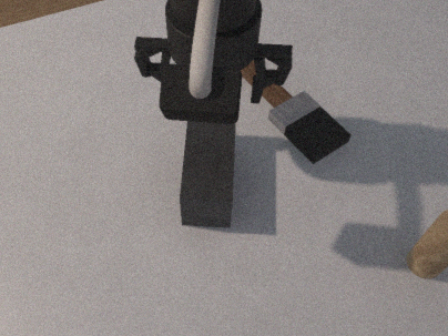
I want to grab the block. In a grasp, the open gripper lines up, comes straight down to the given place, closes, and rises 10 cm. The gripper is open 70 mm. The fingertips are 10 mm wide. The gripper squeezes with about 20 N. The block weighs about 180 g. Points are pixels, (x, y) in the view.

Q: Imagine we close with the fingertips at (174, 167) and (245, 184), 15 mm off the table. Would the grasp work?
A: Yes
